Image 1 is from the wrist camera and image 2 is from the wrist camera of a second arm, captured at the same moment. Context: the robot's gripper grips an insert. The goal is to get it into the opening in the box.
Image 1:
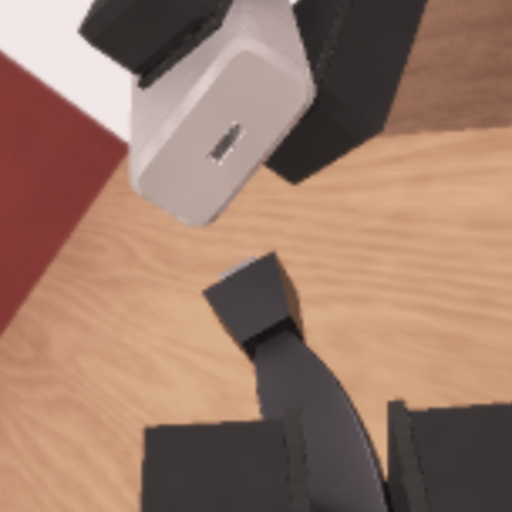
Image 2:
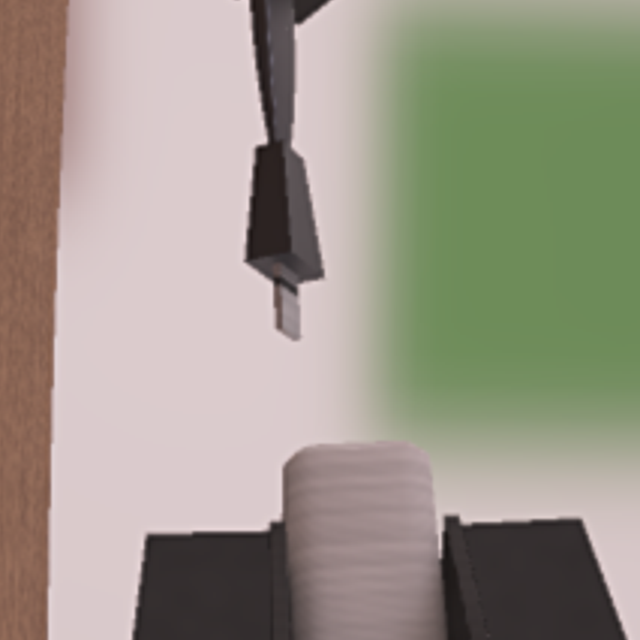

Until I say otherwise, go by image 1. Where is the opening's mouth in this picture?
(226, 143)
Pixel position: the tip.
(238, 267)
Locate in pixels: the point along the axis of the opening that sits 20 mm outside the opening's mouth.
(236, 220)
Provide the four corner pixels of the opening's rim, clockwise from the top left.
(234, 125), (243, 131), (218, 162), (209, 156)
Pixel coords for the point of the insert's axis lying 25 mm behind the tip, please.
(281, 359)
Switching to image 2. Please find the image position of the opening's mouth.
(341, 493)
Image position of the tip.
(288, 334)
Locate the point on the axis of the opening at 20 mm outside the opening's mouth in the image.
(327, 308)
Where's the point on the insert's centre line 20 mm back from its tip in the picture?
(280, 160)
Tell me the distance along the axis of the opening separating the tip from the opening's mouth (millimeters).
20
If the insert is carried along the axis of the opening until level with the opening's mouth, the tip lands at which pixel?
(298, 513)
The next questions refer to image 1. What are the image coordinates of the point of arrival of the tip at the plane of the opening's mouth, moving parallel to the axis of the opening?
(229, 188)
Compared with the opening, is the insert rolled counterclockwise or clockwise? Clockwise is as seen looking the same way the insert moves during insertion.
Clockwise
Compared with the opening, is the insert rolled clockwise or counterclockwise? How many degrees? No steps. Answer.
26° clockwise
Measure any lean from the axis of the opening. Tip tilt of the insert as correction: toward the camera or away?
As correction, the tip should be tilted 8° toward the camera.
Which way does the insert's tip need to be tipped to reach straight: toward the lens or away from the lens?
Toward the lens, by 8°.
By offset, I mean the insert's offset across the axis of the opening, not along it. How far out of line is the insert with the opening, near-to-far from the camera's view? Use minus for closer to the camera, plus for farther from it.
+6 mm
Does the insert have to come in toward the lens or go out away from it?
in
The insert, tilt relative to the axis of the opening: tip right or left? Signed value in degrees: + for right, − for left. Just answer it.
-7
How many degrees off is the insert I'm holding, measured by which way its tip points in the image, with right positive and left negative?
-7°
